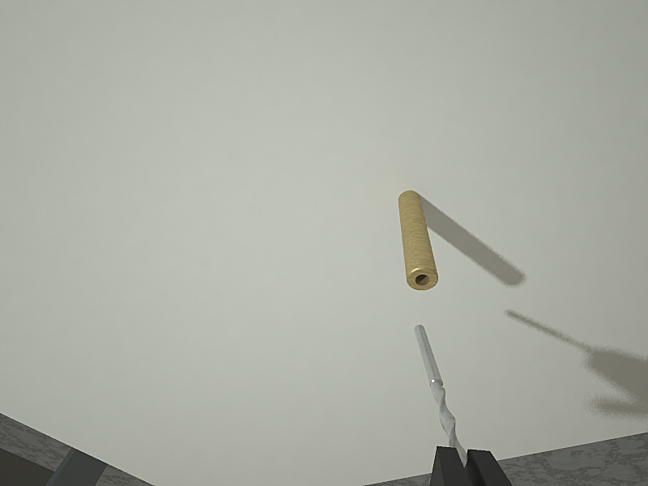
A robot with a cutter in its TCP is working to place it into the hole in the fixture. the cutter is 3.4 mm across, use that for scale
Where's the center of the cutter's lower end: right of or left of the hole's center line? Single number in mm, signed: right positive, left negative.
-3.1
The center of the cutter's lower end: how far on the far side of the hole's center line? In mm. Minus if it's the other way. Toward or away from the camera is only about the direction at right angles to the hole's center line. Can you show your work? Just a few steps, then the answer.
Leading end at [419, 328], hole at [422, 280]
Gap along the axis ≈ 1.5 mm
Pushed straight in, it lands at [418, 325]
Its miss has a component of 44.6 px away from the camera
Scale that way ≈ 2.3 px/mm
Offset = 44.6 / 2.3 = 19.4 mm
Answer: +19.4
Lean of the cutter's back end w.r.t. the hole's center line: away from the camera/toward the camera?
Toward
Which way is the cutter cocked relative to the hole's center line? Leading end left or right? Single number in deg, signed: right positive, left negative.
-6
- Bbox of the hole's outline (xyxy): [415, 274, 429, 285]
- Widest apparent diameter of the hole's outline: 15 px
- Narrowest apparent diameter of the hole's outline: 11 px
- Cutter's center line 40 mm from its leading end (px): [453, 438]
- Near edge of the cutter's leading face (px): [418, 324]
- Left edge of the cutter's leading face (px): [413, 329]
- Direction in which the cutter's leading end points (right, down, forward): [0.09, -0.34, 0.94]
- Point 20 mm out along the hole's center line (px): [431, 333]
